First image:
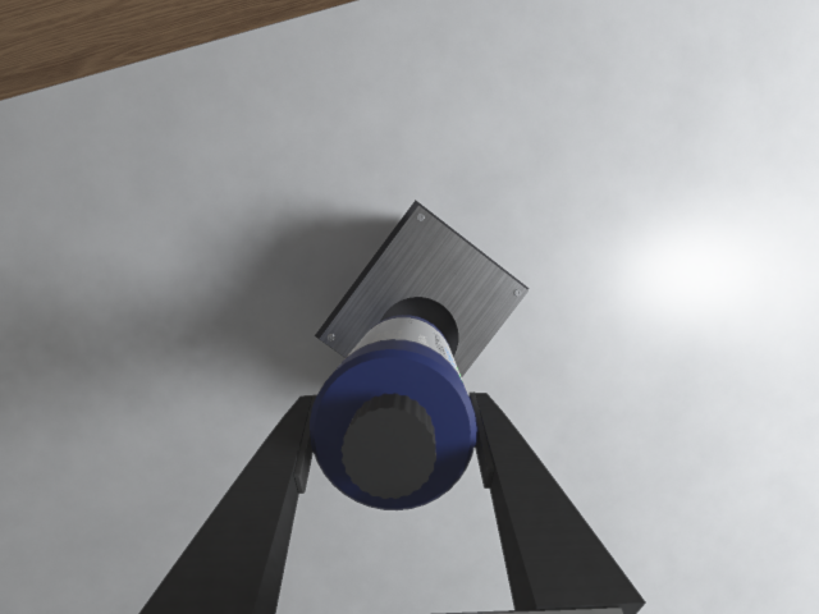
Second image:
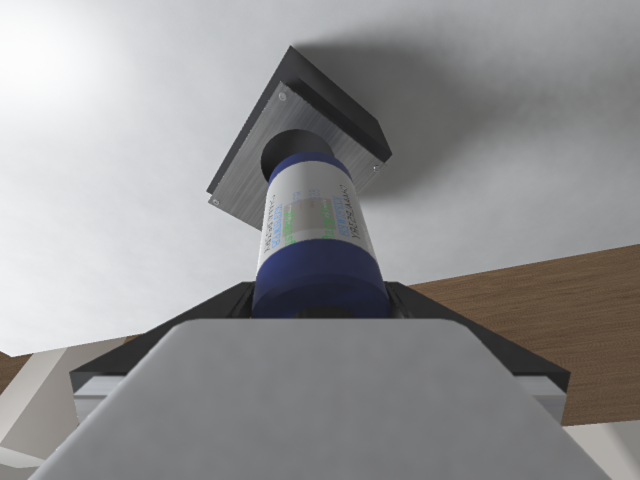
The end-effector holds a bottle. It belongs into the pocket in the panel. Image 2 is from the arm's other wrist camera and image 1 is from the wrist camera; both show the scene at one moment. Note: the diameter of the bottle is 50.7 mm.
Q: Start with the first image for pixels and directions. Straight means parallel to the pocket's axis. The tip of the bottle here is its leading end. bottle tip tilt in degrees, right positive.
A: 4

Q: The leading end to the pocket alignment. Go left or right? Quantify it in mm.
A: right, 9.9 mm

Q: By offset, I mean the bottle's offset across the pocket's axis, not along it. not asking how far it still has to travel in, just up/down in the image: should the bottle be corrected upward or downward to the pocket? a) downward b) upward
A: b

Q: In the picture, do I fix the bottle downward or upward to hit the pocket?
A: Fix it upward in the picture.
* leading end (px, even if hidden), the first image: (404, 360)
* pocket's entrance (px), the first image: (417, 337)
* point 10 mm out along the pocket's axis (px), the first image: (418, 340)
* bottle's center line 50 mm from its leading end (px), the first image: (399, 388)
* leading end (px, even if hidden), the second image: (310, 190)
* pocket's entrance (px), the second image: (298, 166)
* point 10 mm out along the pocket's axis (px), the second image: (297, 173)
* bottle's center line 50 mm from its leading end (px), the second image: (315, 244)
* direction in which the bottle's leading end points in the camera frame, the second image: [-0.07, -0.65, 0.76]
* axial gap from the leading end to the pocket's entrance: 41.2 mm
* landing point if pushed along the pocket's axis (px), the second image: (312, 160)
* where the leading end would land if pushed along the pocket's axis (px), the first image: (402, 346)

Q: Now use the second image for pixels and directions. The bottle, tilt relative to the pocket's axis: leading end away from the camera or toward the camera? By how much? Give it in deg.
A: away, 1°
